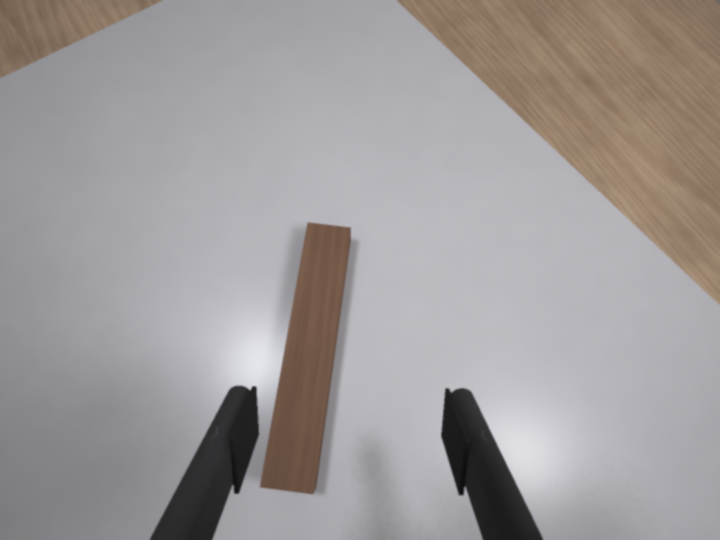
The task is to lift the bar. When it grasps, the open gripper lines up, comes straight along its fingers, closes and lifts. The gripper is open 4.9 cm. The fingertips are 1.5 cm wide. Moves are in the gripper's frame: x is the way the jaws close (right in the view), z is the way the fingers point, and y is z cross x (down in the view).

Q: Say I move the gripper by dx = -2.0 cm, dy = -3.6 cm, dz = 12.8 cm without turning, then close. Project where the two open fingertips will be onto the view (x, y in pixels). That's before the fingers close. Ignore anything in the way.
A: (271, 208) and (362, 210)

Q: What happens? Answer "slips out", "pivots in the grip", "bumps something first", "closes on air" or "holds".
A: closes on air
